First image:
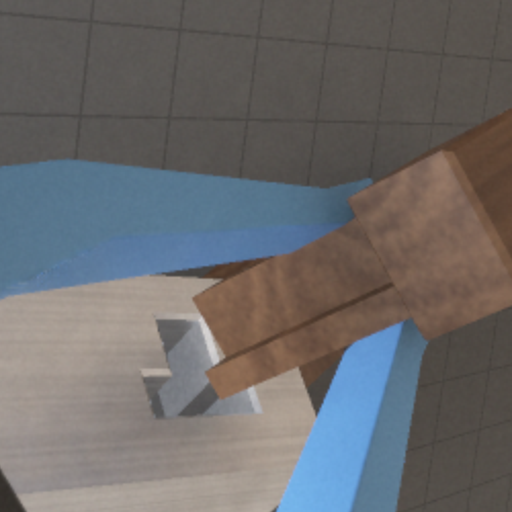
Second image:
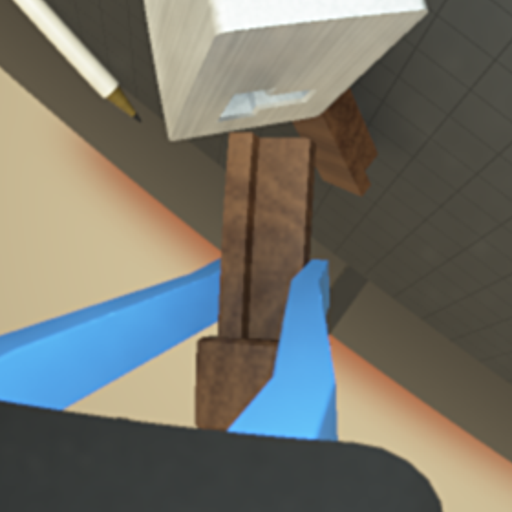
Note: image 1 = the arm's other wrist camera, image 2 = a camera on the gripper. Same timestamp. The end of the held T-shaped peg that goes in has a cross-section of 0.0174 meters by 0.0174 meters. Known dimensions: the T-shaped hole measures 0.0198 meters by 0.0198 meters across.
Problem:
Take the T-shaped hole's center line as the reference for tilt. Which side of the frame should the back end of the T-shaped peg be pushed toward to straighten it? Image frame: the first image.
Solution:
Left

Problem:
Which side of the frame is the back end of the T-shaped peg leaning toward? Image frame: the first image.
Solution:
Right

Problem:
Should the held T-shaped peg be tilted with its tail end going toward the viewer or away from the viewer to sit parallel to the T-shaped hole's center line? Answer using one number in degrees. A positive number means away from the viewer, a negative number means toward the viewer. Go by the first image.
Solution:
7

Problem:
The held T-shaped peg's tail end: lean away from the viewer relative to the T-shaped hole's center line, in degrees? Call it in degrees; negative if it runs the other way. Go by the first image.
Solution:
-7

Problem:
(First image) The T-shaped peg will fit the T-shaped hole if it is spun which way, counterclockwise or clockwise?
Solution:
clockwise

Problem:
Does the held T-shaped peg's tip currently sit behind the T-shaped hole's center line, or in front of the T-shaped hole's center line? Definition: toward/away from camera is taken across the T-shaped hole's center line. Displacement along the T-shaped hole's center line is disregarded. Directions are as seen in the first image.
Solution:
Behind
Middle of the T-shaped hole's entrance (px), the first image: (194, 363)
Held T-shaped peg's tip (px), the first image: (228, 333)
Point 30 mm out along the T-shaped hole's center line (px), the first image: (291, 261)
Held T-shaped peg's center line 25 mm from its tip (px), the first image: (330, 285)
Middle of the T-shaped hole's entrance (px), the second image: (269, 102)
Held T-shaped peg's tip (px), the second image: (276, 140)
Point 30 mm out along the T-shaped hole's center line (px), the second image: (298, 228)
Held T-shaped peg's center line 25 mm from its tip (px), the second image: (270, 249)
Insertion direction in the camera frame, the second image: [-0.25, -0.96, 0.09]
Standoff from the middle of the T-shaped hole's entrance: 9.1 mm
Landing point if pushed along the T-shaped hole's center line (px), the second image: (268, 103)
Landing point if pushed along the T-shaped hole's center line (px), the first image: (200, 362)
